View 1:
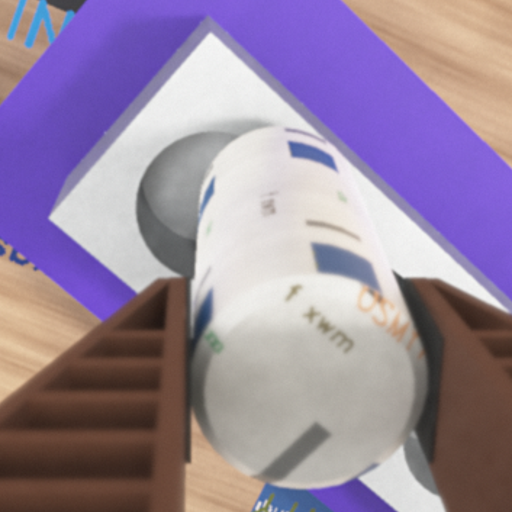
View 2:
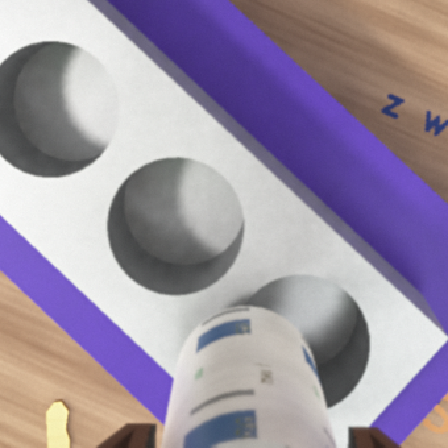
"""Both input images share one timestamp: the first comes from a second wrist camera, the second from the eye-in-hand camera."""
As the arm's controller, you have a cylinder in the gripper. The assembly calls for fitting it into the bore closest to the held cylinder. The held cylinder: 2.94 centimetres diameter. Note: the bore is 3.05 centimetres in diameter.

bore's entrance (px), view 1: (212, 208)
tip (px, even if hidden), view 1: (277, 201)
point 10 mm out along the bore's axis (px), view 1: (213, 222)
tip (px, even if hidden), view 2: (245, 375)
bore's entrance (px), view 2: (301, 344)
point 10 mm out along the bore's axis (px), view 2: (303, 359)
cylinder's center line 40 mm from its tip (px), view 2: (248, 444)
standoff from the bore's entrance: 9 mm
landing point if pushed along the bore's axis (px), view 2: (246, 360)
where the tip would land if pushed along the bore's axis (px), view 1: (274, 189)
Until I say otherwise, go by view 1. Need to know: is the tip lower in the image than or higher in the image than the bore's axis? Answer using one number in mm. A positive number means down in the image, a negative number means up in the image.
-4
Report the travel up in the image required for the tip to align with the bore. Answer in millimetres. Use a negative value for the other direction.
-4
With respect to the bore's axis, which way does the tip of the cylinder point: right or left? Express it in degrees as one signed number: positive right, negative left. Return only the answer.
1
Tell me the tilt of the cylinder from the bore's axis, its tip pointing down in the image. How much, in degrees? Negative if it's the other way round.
-2
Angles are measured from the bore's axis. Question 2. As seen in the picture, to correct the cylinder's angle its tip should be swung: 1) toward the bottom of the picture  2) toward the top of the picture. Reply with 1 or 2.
1
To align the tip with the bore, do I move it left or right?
left
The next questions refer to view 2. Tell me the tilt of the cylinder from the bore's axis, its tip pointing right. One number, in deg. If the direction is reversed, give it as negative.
-1
